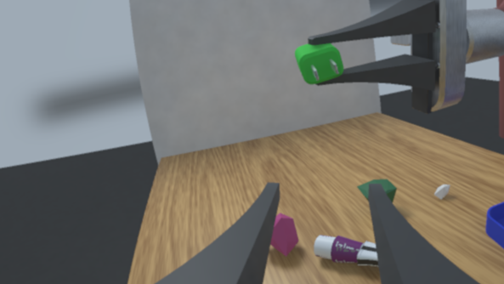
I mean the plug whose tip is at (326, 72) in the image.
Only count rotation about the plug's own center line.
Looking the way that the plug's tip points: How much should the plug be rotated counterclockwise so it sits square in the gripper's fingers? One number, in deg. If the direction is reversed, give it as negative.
+12
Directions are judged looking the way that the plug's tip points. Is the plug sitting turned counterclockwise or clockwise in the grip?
clockwise
